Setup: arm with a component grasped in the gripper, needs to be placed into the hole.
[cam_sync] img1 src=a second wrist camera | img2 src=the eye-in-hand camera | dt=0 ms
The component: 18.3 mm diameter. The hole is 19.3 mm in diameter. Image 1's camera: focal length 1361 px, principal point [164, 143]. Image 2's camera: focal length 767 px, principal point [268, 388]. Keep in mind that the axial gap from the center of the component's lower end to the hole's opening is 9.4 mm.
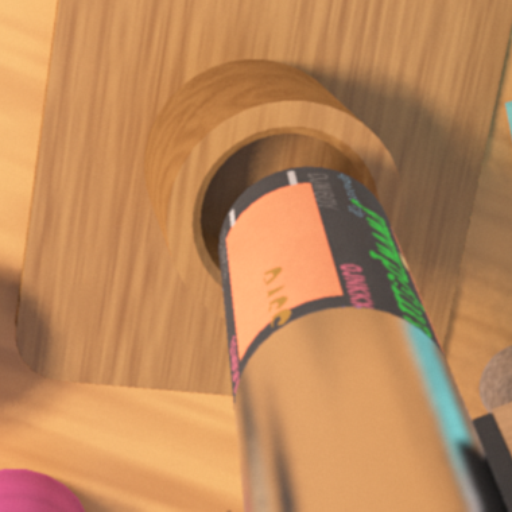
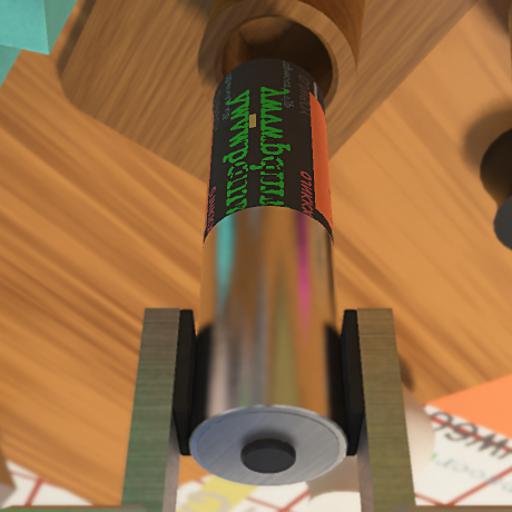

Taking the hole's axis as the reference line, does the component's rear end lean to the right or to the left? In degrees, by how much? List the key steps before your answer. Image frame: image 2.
Leading end at [268, 108]
50 mm back along its center line: [268, 348]
If it were straight, that would be at [214, 348]
The difference has a component of 52.6 px to the right
At about 7.88 px/mm, that's 52.6 / 7.88 = 6.7 mm
Its rear end leans asin(6.7 / 50) = 8° that way, so its leading end points to the left
So: 8° right
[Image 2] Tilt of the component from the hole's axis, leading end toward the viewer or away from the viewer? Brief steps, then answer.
If it were straight, the component would be seen about 36° from end-on
It's seen about 35° from end-on
Its rear end leans 36 - 35 = 1° toward the viewer, so its leading end points away from the viewer
So: away
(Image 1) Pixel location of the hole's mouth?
[286, 218]
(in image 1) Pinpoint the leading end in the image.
[305, 246]
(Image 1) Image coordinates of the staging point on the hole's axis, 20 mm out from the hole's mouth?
[329, 282]
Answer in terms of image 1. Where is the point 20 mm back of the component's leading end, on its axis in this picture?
[326, 332]
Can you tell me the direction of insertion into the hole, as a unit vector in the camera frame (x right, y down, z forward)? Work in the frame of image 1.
[-0.12, -0.26, 0.96]
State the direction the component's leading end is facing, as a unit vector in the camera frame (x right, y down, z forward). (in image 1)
[0.00, -0.32, 0.95]
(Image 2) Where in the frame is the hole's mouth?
[275, 75]
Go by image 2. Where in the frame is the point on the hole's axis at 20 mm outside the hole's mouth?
[258, 150]
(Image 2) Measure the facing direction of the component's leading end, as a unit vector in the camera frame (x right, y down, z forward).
[0.00, -0.82, 0.57]
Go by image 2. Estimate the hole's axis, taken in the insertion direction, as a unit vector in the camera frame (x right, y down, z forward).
[0.14, -0.82, 0.56]
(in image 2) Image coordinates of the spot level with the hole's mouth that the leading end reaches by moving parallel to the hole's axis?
[276, 75]
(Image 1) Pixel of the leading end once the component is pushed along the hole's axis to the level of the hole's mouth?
[286, 219]
